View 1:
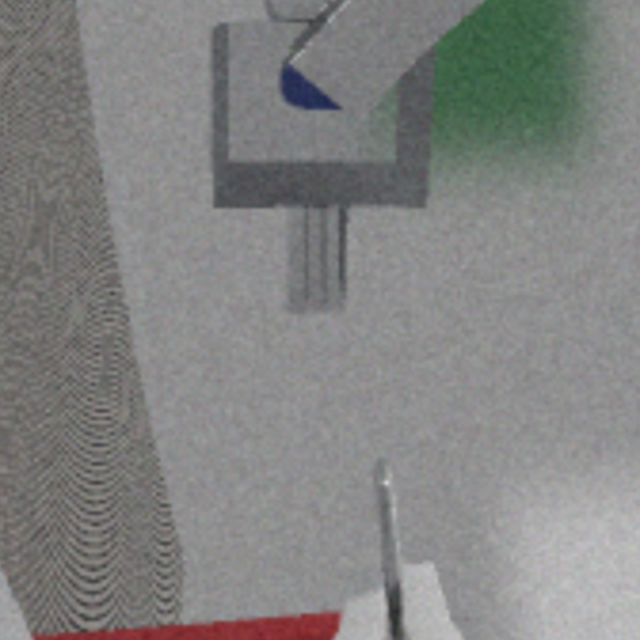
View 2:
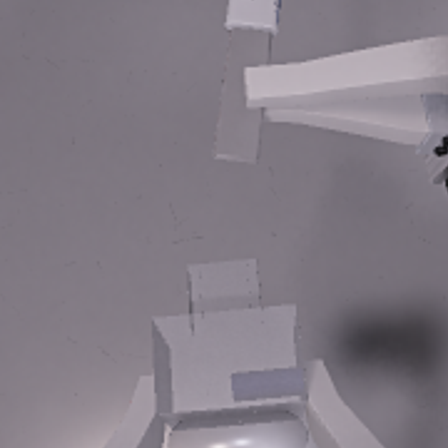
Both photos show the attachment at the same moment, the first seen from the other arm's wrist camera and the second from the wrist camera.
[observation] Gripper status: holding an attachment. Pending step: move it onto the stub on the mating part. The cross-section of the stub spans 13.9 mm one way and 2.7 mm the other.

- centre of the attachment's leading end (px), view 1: (314,293)
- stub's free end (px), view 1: (381,469)
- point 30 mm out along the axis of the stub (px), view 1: (362,296)
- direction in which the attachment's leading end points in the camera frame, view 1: [-0.05, 0.88, 0.48]
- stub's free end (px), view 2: (235,159)
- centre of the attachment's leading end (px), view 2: (223,267)
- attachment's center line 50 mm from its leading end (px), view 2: (237,438)
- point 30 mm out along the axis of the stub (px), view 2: (224,255)
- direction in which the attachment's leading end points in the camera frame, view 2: [-0.09, -0.93, 0.35]
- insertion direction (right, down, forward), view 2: [0.10, -0.97, 0.23]
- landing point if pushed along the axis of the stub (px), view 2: (234,170)
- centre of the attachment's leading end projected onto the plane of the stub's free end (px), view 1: (336,474)

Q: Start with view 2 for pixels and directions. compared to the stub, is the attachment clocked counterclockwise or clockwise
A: counterclockwise

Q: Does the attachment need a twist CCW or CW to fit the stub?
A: It needs a 7° twist CW.

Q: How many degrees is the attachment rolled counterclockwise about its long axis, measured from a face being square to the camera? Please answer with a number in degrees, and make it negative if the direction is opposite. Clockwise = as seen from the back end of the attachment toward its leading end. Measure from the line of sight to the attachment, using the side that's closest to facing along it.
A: 3

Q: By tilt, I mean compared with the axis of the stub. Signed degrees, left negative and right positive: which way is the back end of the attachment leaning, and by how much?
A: +10°

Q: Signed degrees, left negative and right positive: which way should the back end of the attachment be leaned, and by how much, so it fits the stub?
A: -10°

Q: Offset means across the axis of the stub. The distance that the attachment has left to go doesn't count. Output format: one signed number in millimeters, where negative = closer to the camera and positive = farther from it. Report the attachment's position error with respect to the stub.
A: 7.7

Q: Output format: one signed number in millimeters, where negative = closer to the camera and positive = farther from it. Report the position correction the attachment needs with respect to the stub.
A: -7.7

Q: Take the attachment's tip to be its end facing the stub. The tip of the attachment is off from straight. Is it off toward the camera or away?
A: away
